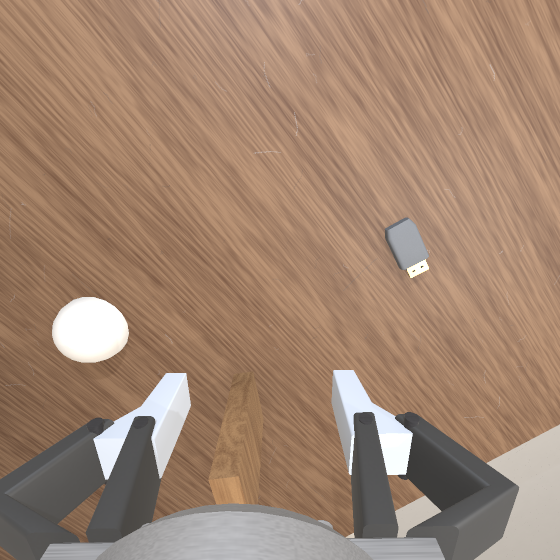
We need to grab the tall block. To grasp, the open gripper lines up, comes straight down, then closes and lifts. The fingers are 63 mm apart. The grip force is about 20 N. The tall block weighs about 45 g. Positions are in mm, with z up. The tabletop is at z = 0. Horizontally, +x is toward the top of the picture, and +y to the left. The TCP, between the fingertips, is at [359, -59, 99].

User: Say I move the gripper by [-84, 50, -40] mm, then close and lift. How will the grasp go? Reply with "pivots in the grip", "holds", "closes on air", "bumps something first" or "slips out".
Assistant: bumps something first
